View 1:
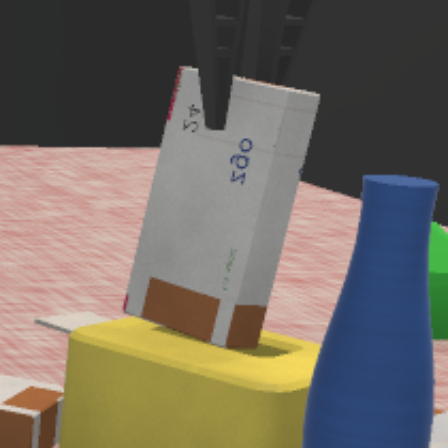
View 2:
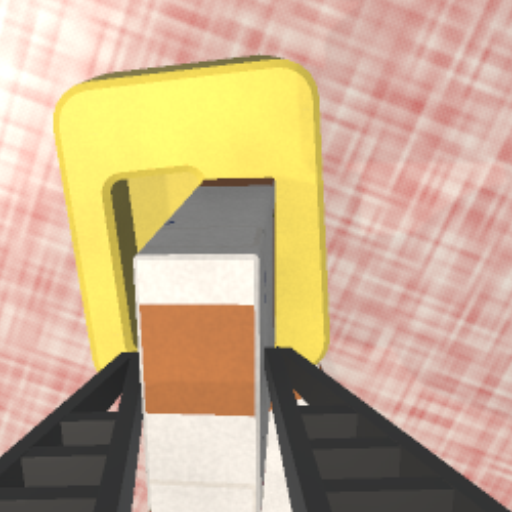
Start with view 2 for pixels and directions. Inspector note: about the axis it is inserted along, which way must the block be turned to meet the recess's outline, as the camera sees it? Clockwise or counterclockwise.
counterclockwise
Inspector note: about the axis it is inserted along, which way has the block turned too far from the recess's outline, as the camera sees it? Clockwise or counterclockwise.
clockwise
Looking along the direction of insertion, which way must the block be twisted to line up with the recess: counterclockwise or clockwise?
counterclockwise
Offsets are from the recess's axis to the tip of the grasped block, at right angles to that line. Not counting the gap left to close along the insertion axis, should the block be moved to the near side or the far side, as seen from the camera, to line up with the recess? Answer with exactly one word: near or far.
far
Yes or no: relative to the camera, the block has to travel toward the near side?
No
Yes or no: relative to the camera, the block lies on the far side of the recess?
No
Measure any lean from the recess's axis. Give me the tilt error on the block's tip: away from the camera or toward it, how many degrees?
Away from the camera, 3°
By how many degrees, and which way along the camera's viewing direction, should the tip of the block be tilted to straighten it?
3° toward the camera
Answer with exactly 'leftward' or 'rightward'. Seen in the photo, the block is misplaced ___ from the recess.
rightward
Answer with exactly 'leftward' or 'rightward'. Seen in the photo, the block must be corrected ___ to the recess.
leftward
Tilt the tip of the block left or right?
Left
